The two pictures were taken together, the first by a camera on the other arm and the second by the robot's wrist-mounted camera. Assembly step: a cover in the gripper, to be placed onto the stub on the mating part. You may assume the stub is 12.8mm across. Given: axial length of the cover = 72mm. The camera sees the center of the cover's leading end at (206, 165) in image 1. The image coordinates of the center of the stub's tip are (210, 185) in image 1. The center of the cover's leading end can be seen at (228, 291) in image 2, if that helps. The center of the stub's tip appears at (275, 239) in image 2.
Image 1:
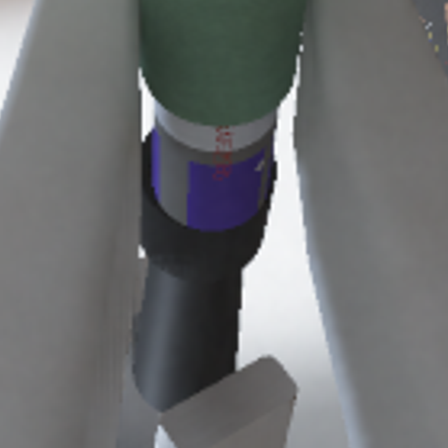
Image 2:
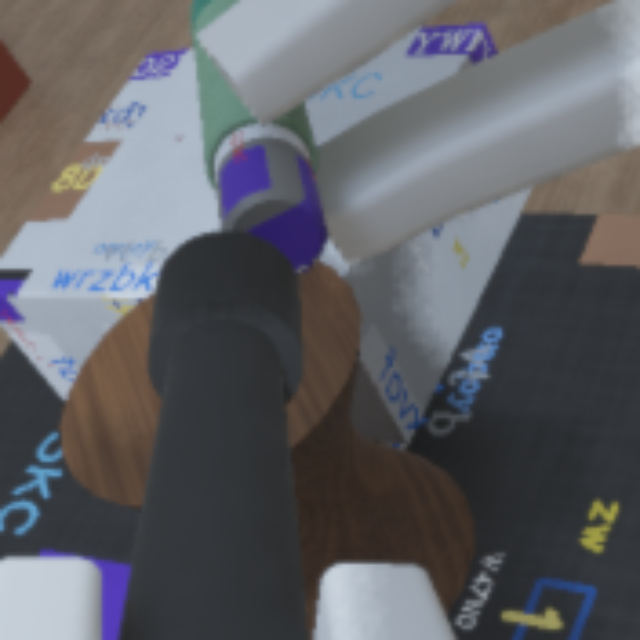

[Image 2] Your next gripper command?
Tilt the cover's back end 4° right, pivoting on its leading end. Shift the cover 6.3 mm right and 2.6 mm closer to the camera. Then guide it straight on.
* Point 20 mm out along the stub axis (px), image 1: (204, 269)
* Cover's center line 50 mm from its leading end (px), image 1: (189, 321)
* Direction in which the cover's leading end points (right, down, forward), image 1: [0.02, -0.57, -0.82]
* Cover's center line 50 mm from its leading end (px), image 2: (216, 587)
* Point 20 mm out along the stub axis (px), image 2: (289, 327)
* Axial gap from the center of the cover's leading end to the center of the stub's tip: 6.5 mm
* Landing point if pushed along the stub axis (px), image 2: (225, 264)
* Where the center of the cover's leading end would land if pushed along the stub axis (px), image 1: (208, 135)

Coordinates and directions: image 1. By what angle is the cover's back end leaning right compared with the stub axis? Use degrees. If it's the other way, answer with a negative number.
-1
